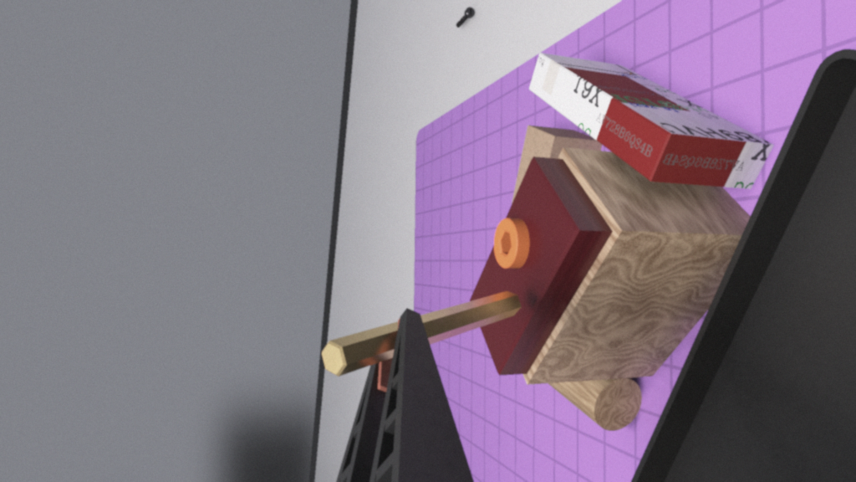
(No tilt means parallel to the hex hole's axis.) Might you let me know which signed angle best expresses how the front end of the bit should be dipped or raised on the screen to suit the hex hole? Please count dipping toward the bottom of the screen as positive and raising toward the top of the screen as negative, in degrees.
+7°

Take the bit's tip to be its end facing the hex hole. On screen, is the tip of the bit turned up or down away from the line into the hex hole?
up

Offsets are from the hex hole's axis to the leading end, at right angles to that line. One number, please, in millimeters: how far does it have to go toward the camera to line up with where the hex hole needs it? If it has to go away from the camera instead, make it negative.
-15.0 mm

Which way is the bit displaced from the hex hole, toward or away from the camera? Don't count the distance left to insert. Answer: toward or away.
toward

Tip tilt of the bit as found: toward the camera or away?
As found, the tip is tilted 31° away from the camera.

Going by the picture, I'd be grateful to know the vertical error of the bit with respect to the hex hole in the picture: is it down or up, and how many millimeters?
Down, 21.3 mm

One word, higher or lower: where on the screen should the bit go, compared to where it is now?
higher

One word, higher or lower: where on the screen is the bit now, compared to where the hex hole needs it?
lower
